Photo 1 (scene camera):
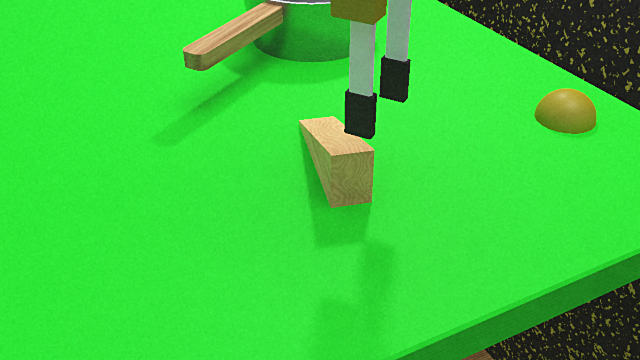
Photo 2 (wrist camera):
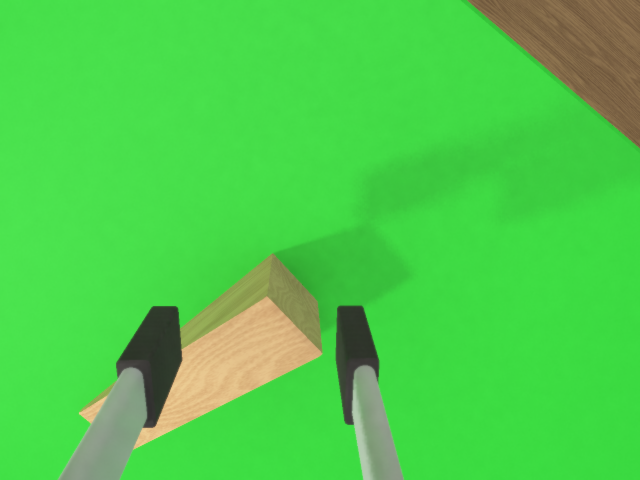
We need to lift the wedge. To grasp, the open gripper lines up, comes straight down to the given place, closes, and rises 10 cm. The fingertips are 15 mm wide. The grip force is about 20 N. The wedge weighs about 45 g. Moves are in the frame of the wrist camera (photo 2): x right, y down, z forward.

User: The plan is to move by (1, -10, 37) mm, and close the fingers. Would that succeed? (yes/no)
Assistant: no
